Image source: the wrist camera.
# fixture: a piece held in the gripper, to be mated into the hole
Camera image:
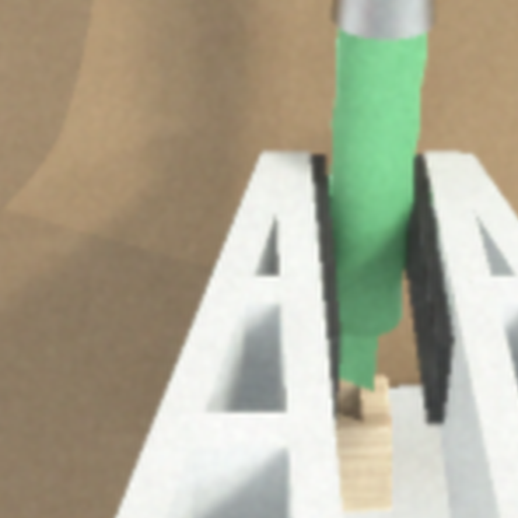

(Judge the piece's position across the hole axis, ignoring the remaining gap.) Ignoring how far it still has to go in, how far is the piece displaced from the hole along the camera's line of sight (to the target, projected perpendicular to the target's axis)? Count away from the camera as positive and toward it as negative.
-2.7 mm
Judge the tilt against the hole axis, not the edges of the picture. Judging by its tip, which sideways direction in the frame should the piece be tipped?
Right
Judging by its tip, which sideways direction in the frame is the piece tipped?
Left
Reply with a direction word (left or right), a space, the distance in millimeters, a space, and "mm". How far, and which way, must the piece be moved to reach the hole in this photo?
left 1.4 mm
